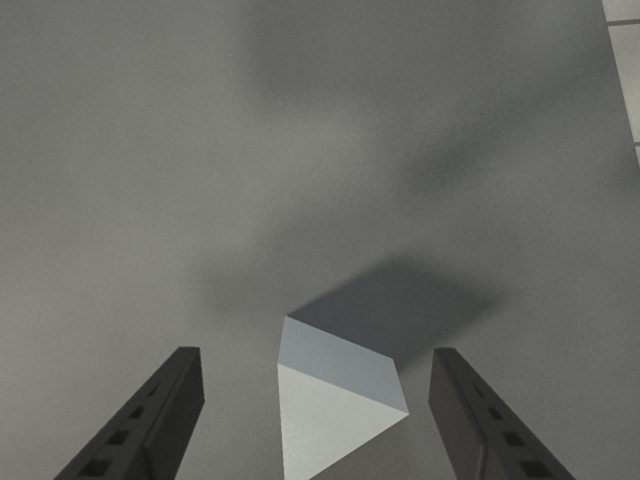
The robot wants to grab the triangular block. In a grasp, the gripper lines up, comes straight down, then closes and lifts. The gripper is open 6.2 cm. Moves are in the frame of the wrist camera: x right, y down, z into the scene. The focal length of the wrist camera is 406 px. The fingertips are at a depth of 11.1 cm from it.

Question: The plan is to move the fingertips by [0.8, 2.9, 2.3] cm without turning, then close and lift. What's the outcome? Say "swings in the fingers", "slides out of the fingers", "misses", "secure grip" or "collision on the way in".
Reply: misses
